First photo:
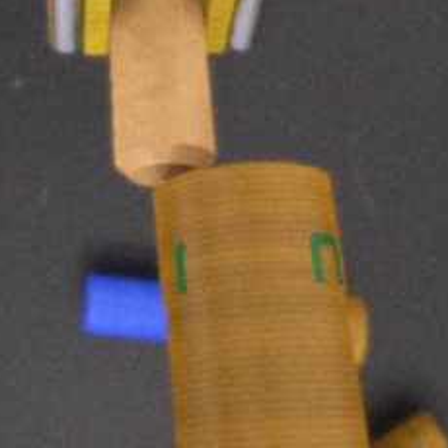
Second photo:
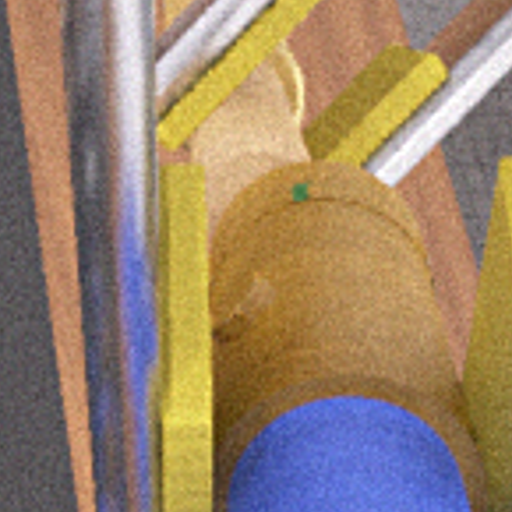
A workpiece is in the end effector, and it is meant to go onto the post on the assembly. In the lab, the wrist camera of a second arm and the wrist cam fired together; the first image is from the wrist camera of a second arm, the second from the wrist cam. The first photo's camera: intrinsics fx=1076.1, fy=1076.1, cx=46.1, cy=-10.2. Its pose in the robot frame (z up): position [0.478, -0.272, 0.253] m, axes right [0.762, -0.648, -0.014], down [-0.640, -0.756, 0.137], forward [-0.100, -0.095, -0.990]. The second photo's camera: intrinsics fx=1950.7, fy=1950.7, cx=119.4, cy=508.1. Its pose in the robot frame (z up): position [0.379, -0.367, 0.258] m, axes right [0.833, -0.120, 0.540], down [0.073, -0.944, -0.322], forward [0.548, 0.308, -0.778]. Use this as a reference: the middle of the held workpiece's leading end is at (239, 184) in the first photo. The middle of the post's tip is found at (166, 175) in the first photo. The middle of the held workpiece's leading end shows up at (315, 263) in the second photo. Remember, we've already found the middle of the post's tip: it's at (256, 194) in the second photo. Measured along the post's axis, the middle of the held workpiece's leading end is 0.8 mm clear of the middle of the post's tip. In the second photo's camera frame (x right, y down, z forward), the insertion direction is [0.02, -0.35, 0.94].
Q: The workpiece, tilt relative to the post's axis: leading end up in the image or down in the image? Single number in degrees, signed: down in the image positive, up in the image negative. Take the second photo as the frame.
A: -5
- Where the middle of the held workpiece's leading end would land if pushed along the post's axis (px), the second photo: (314, 261)
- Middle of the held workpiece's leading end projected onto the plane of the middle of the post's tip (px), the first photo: (239, 175)

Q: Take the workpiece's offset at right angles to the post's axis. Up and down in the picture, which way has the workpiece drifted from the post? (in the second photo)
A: Down

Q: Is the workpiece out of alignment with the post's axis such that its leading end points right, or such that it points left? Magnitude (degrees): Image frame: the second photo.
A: 2 degrees right

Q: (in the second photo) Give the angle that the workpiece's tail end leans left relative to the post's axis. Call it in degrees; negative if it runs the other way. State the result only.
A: 2

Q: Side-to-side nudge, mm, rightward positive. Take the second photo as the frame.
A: -4.6 mm

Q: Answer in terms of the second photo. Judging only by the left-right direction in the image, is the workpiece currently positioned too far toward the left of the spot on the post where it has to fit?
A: No
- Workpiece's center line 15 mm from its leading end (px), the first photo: (260, 356)
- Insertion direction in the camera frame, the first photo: [-0.01, -0.87, 0.49]
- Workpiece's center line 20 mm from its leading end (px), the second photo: (327, 359)
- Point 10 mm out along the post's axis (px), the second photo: (262, 224)
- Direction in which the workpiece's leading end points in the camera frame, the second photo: [0.05, -0.43, 0.90]
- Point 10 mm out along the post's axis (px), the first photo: (173, 284)
